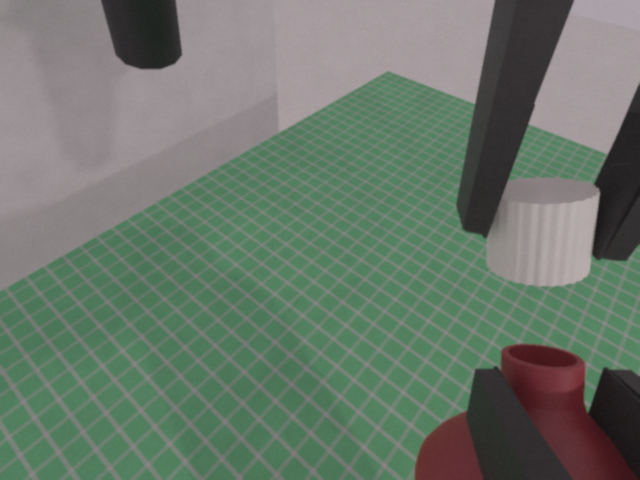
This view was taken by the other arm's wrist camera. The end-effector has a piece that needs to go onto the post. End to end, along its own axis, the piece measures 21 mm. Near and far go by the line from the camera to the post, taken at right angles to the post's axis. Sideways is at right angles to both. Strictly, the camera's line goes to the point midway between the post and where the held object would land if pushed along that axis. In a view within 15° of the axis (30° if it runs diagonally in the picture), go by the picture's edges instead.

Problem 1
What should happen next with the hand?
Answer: Swing the piece's rear end 2 deg left and 18 deg to the far side, pivoting on its leading end. Shift the piece 0.22 cm right. Then guide it straight on.
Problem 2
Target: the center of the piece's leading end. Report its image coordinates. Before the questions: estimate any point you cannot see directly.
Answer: (535, 264)
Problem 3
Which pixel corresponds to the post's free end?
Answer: (541, 355)
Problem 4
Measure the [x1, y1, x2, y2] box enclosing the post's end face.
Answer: [502, 343, 583, 369]
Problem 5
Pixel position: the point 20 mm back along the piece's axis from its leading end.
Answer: (540, 193)
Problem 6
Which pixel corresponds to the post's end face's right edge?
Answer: (583, 361)
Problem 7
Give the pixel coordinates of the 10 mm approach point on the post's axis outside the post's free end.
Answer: (542, 319)
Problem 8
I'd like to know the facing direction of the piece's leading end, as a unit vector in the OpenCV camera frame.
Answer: [0.12, 0.92, 0.36]
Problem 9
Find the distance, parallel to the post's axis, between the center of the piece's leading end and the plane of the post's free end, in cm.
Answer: 2.48 cm
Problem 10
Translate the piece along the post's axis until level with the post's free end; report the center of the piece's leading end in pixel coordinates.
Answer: (532, 353)
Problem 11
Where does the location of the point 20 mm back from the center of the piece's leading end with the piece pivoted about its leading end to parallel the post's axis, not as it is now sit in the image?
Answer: (537, 190)
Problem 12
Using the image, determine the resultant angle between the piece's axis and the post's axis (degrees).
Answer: 18 deg
